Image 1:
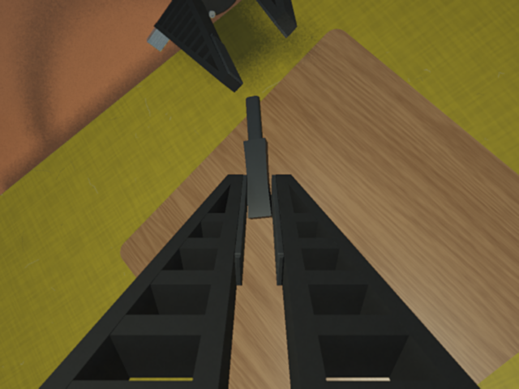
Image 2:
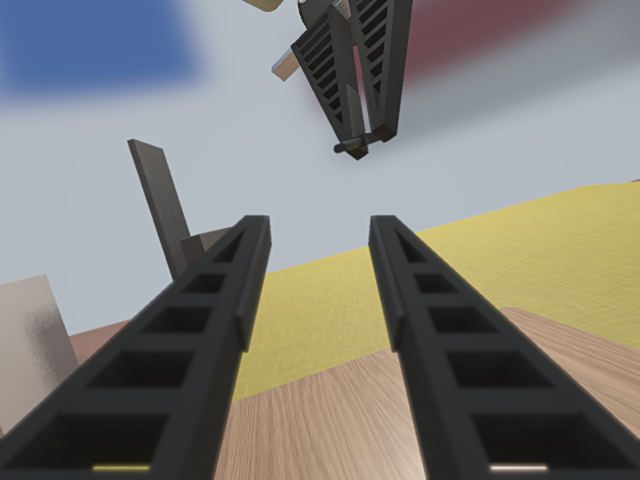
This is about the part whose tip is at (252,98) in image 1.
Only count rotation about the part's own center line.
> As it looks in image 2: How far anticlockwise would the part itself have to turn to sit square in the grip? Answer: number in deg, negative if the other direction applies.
+13
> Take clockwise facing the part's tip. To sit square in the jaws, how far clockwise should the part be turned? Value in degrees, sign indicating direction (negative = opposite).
-13
